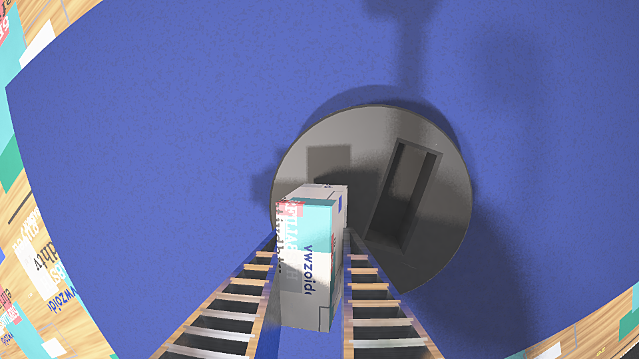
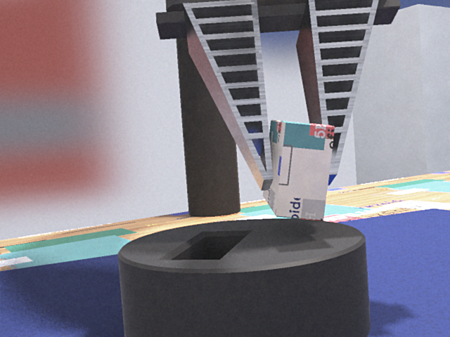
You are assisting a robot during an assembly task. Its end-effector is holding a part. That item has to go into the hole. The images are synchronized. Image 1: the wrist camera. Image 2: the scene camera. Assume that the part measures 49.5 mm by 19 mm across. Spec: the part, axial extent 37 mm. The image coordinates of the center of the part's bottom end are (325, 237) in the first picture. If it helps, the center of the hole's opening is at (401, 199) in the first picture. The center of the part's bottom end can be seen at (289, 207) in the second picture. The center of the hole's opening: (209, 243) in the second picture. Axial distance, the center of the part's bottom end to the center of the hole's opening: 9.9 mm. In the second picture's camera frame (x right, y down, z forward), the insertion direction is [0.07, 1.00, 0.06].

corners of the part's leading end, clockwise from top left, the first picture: (306, 184), (346, 186), (342, 286), (306, 282)
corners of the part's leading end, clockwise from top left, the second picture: (263, 197), (300, 200), (322, 221), (276, 216)
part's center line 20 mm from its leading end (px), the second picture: (294, 162)

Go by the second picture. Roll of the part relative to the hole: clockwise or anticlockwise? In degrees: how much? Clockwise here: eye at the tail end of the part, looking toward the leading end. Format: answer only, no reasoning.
17° anticlockwise
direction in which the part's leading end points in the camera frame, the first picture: [0.23, -0.16, 0.96]

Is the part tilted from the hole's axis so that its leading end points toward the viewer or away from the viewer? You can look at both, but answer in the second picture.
away

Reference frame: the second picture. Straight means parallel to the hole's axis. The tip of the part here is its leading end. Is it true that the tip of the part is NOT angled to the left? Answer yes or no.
no
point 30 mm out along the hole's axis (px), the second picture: (204, 170)

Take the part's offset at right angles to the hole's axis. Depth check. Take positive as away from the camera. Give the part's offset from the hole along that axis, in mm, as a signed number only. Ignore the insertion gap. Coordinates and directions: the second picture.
+18

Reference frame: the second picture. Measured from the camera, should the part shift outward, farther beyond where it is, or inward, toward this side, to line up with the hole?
Inward
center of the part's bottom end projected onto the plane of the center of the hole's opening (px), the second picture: (291, 230)
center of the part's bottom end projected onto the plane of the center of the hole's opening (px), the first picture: (325, 229)
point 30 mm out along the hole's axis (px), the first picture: (416, 221)

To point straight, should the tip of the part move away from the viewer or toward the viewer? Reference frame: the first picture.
toward

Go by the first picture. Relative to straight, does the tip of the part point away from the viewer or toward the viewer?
away

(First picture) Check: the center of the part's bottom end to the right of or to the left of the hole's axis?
left

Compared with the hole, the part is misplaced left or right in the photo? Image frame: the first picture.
Left
